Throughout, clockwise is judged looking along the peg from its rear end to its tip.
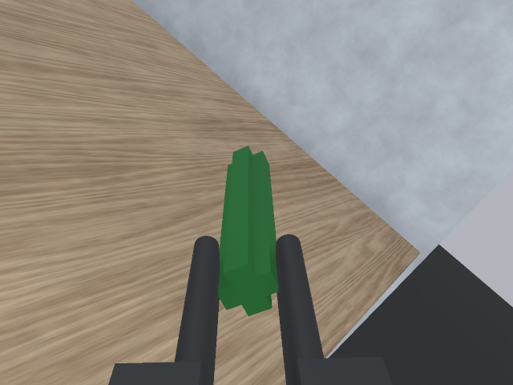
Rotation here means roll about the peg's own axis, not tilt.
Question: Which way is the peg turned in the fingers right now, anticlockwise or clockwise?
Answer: Anticlockwise
